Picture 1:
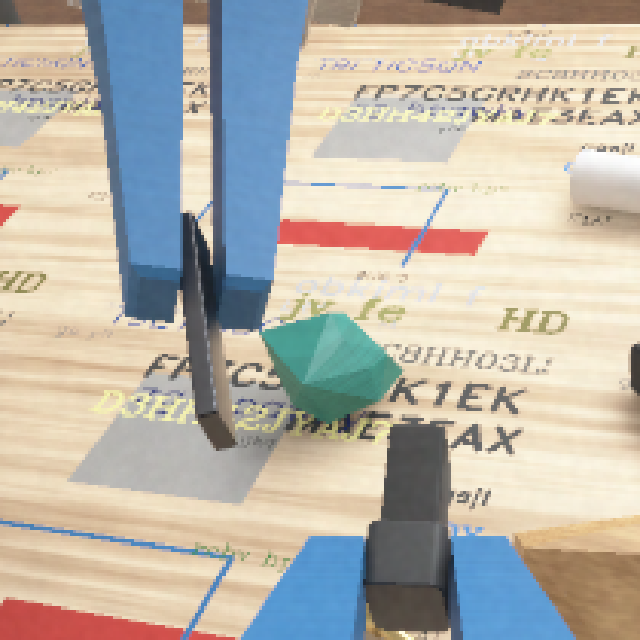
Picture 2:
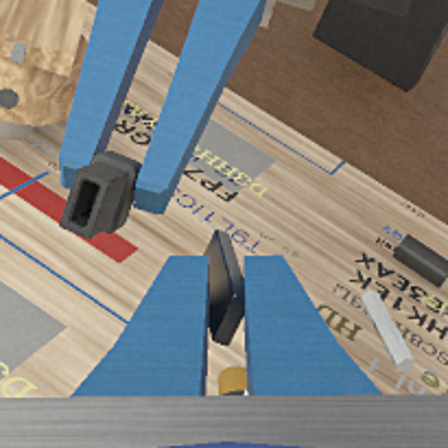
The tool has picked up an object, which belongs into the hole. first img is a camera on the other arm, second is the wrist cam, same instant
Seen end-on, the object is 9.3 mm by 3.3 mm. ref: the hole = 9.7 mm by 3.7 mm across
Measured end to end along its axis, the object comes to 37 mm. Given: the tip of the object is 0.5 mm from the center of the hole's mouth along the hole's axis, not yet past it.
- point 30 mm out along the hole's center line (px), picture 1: (438, 268)

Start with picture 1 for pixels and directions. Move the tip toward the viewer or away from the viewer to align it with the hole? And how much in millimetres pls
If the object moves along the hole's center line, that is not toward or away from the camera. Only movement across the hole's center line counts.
4.8 mm toward

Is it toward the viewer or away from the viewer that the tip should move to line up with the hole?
toward
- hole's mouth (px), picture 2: (84, 204)
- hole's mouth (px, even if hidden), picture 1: (422, 447)
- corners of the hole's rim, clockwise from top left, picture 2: (83, 179), (99, 186), (84, 228), (68, 222)
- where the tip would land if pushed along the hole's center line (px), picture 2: (213, 250)
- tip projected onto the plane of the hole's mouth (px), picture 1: (216, 436)
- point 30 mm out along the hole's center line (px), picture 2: (32, 230)

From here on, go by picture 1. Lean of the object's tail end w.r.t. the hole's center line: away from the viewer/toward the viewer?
away

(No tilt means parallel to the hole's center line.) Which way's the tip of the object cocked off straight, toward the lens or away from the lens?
Toward

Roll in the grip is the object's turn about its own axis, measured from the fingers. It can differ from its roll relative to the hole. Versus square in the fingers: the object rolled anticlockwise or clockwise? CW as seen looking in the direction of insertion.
clockwise
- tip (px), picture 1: (217, 433)
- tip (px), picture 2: (213, 250)

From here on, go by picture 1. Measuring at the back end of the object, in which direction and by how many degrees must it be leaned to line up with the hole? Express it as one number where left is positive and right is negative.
-14°

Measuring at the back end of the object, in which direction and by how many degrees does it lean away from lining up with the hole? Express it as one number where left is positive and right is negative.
+14°
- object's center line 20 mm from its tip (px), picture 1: (202, 319)
